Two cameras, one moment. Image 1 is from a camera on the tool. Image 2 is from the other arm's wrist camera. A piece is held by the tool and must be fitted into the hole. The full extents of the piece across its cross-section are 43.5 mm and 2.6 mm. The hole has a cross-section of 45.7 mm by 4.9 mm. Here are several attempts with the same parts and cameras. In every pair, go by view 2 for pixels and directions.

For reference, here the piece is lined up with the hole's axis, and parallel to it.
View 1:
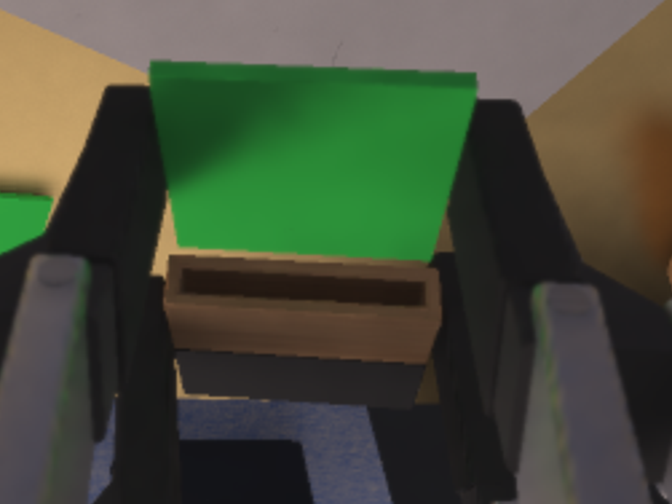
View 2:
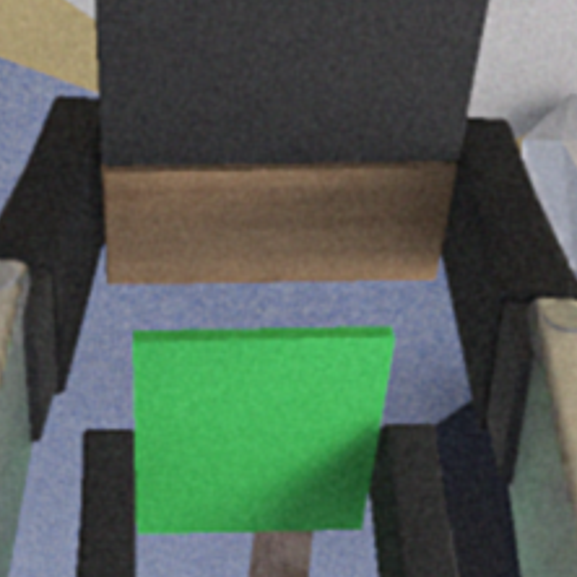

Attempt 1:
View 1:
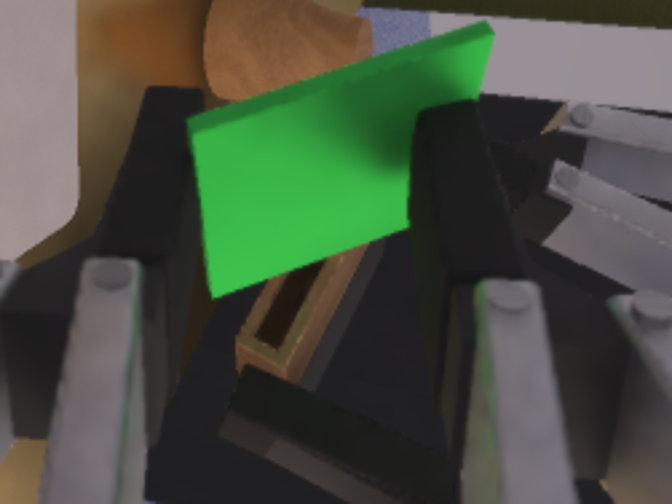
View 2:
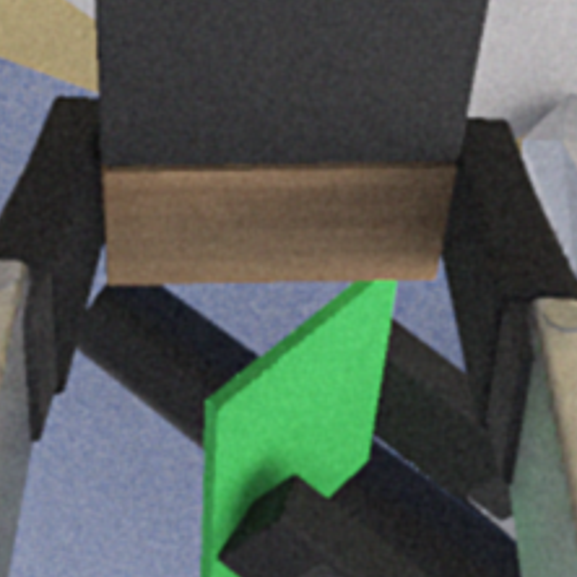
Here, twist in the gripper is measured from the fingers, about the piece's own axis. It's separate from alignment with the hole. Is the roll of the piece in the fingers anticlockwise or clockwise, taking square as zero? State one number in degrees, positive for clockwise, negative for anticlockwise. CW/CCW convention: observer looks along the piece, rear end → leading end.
-24

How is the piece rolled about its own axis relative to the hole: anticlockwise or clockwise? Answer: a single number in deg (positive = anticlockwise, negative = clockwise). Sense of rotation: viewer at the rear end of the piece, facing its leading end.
-40

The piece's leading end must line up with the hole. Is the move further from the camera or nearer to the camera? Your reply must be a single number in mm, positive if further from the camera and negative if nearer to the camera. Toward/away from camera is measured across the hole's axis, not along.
2
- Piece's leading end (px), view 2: (309, 326)
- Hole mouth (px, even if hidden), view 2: (268, 259)

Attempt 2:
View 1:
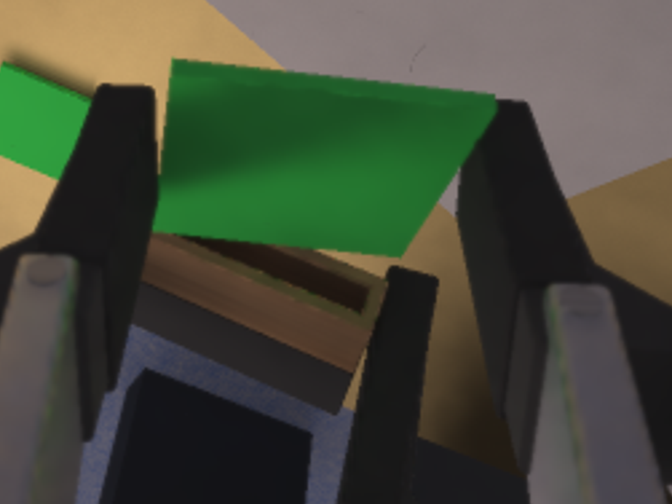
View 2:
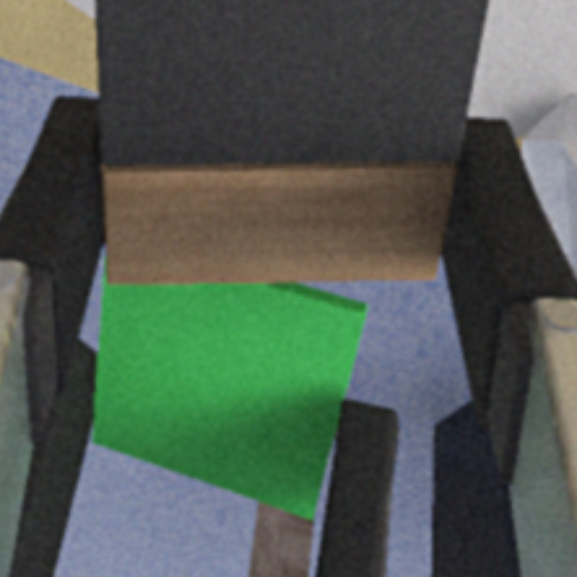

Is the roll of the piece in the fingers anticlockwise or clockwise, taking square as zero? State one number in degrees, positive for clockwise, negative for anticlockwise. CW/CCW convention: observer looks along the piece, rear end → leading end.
0

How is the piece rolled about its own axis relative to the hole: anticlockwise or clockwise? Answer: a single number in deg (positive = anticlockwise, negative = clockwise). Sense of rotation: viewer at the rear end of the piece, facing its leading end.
19

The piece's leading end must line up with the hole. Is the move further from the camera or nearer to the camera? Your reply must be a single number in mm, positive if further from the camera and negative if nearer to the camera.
-2
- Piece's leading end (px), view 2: (234, 269)
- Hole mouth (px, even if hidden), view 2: (268, 259)

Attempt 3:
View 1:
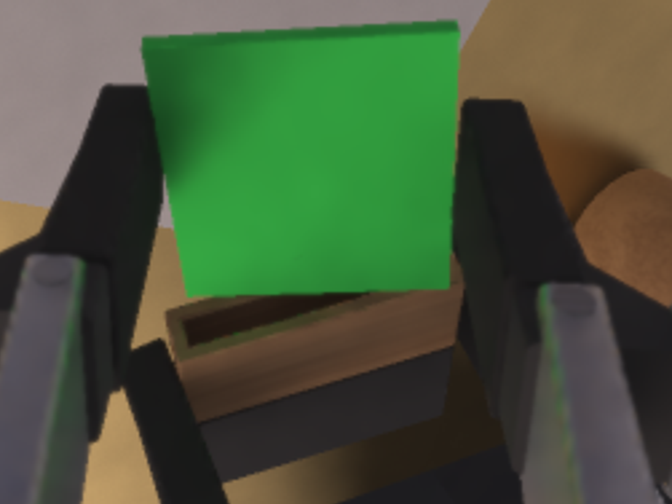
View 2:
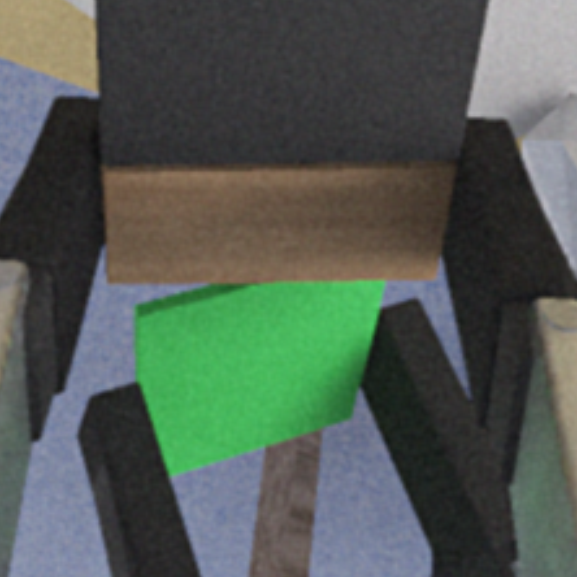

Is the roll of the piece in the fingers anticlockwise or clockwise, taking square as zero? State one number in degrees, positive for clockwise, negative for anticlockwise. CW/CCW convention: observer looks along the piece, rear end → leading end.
-3

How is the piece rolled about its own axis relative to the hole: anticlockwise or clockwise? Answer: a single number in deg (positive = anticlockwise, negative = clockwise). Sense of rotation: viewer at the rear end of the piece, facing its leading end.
-17

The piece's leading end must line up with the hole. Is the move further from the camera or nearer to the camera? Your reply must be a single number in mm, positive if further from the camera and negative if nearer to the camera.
0
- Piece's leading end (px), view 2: (267, 275)
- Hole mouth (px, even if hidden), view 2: (268, 259)

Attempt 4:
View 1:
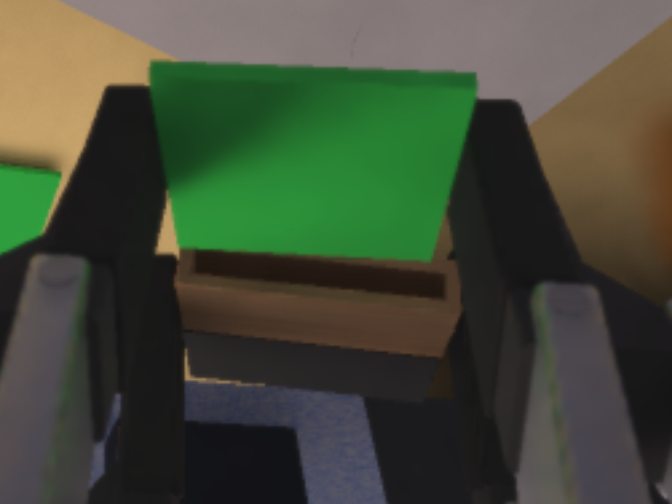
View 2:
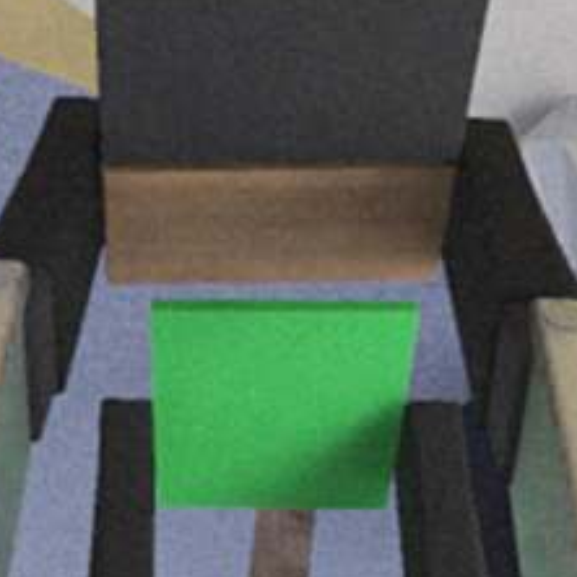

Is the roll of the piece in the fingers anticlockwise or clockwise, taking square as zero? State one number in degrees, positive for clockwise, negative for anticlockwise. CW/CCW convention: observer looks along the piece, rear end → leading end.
0

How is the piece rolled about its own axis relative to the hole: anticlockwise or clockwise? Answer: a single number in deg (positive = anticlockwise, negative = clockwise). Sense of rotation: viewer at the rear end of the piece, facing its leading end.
2
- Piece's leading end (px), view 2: (283, 305)
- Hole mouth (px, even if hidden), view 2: (268, 259)
